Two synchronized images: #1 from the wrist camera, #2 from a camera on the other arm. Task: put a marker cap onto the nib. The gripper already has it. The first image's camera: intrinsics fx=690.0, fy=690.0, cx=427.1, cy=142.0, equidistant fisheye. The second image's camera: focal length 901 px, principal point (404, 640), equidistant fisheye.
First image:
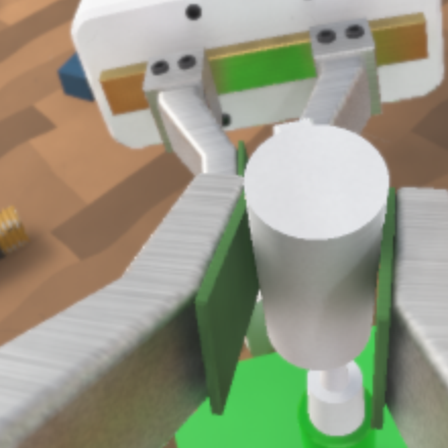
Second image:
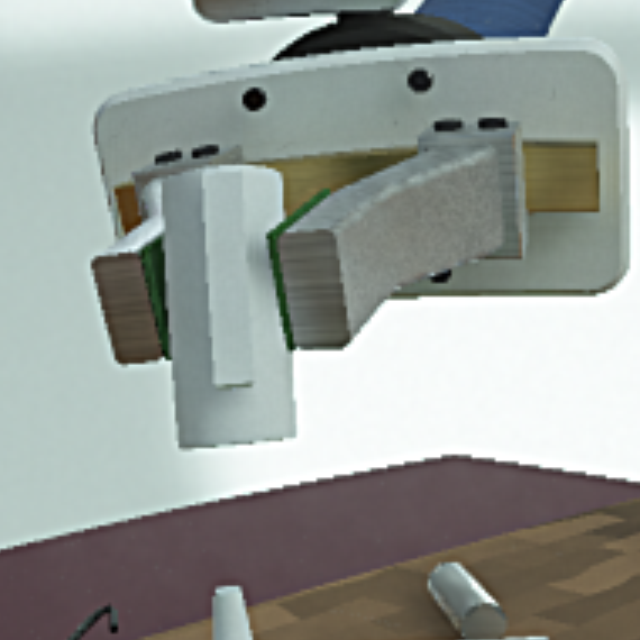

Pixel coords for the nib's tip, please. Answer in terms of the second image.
(227, 590)
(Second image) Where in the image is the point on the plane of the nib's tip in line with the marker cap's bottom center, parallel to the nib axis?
(249, 578)
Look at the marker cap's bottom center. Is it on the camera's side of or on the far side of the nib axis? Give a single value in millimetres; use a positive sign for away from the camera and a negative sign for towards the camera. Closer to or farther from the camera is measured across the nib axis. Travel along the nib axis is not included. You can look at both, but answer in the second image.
4.5
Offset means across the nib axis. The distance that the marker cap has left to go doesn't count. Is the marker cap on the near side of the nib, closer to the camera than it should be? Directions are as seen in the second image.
No
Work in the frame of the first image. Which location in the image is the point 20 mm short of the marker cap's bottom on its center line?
(317, 257)
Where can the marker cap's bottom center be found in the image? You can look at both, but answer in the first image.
(319, 323)
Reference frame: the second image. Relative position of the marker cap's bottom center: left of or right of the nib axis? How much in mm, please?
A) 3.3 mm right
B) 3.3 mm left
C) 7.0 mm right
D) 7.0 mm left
A
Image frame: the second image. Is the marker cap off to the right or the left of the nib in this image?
The right
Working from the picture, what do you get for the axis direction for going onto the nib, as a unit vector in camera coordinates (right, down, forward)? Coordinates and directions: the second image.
[0.04, 0.93, 0.36]
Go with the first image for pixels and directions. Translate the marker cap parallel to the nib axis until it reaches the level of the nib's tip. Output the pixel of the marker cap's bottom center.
(323, 378)
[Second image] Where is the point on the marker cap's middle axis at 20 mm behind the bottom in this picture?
(227, 299)
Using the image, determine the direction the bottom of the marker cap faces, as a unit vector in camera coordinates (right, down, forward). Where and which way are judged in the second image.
[0.06, 0.96, 0.27]
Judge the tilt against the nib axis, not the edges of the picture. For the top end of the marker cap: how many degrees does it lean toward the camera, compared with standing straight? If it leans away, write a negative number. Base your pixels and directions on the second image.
-5°
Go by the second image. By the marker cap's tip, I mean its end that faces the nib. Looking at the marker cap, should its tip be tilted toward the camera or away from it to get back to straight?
away
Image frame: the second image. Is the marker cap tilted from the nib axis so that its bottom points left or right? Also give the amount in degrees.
0°
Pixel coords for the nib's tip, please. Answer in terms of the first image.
(333, 353)
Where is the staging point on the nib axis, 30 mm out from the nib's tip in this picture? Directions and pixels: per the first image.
(328, 257)
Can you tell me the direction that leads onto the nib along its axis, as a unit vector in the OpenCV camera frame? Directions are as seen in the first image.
[-0.08, 0.72, 0.68]
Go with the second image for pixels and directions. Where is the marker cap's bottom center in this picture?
(238, 442)
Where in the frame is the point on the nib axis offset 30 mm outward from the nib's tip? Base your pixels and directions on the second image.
(208, 371)
